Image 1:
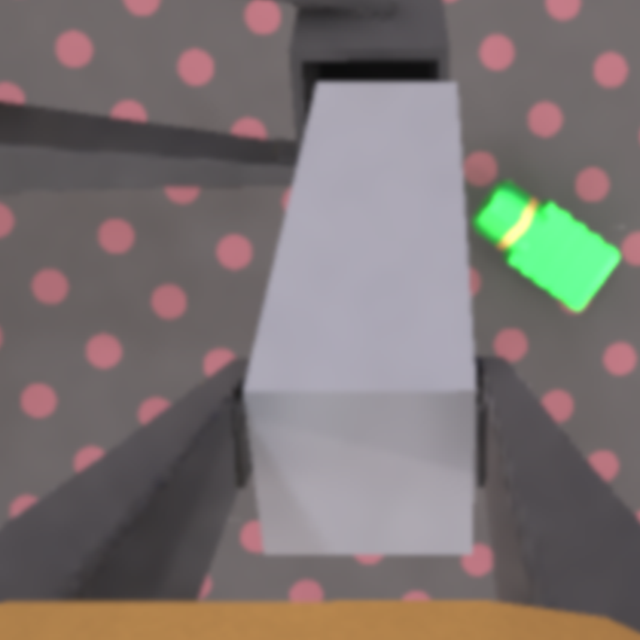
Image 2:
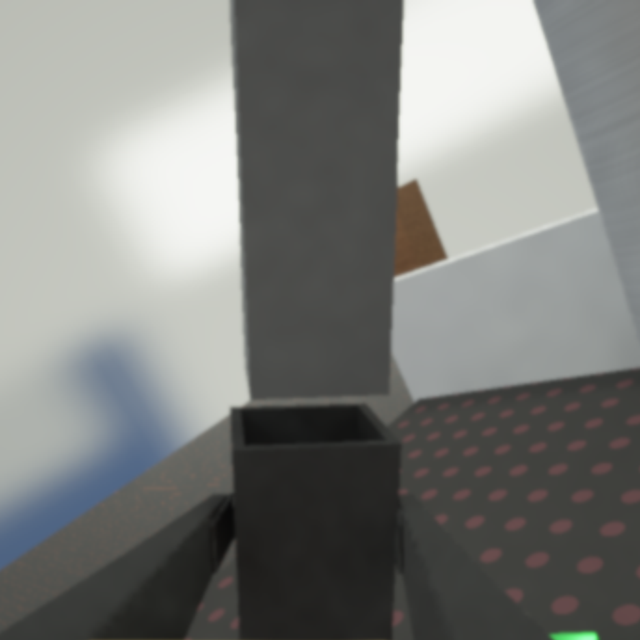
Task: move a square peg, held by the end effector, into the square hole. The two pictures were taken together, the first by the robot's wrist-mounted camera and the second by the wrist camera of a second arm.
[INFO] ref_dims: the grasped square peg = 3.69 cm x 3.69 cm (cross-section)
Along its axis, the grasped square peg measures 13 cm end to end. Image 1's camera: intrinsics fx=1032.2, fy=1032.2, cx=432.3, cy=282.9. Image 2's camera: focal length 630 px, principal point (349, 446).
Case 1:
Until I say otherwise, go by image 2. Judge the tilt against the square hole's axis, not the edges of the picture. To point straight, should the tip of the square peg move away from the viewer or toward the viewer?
toward

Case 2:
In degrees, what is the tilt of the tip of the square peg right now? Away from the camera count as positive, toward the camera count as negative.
+2°

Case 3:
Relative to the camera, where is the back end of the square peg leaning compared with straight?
Toward the camera

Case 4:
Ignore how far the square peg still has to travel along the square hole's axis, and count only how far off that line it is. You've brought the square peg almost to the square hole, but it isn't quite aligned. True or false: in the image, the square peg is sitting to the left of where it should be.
False

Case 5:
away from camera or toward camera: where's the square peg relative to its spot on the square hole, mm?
away from camera, 4.8 mm

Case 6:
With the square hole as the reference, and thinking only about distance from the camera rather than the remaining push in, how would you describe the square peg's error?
Further from the camera than the target
